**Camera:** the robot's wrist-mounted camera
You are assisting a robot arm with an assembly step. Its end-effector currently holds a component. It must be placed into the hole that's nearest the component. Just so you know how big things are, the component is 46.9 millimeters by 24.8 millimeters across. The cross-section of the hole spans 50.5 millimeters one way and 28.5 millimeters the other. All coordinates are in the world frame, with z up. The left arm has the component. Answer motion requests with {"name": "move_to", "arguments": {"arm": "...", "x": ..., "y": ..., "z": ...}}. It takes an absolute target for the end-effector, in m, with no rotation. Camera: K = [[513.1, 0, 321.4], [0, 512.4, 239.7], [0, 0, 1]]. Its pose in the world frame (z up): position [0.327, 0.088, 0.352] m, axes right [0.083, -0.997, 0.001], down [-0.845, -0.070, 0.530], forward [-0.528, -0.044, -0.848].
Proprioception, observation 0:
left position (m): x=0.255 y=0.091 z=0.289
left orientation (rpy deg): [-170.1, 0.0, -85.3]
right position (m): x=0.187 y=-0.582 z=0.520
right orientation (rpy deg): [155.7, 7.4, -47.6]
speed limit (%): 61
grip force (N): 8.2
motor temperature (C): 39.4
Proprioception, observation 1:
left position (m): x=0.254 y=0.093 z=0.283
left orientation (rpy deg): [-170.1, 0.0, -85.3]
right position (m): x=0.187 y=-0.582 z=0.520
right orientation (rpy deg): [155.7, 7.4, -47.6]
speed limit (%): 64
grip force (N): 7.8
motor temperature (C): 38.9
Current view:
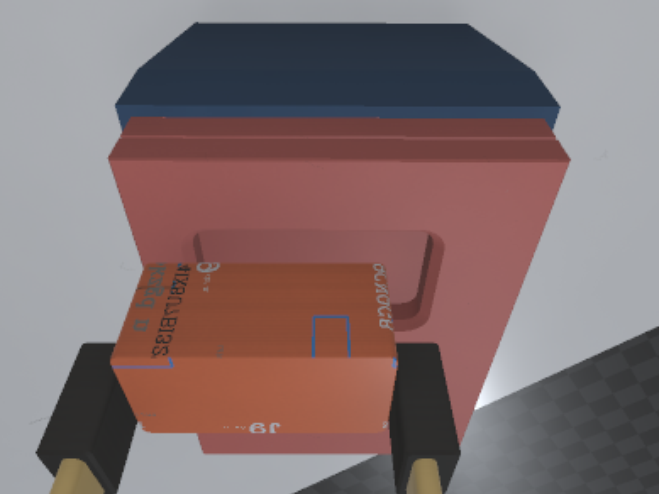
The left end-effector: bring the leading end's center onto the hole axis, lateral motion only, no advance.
{"name": "move_to", "arguments": {"arm": "left", "x": 0.253, "y": 0.084, "z": 0.283}}
